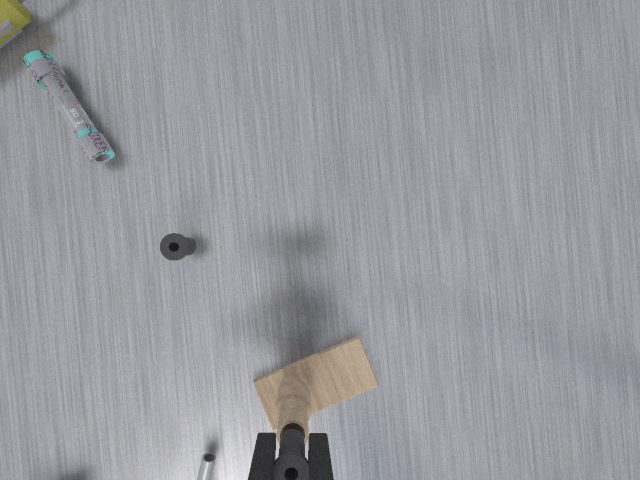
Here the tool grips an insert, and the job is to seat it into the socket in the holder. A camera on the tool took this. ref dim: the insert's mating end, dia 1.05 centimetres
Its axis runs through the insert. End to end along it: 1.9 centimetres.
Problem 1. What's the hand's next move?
It's lined up and straight, so slide it straight in.
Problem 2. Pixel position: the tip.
[292, 441]
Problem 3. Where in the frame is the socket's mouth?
[292, 435]
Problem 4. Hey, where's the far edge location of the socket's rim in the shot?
[292, 448]
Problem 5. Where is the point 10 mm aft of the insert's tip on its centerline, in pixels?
[291, 457]
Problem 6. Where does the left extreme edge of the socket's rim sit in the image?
[279, 435]
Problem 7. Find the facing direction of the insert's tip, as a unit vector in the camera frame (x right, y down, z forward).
[-0.04, 0.00, 1.00]
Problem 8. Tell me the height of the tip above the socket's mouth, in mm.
4.0
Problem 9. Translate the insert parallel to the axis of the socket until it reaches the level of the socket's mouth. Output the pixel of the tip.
[292, 435]
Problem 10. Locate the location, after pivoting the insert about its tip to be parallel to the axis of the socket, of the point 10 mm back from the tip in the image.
[291, 457]
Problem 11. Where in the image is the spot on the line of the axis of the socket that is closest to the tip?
[292, 441]
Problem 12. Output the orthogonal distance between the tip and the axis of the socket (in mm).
0.0
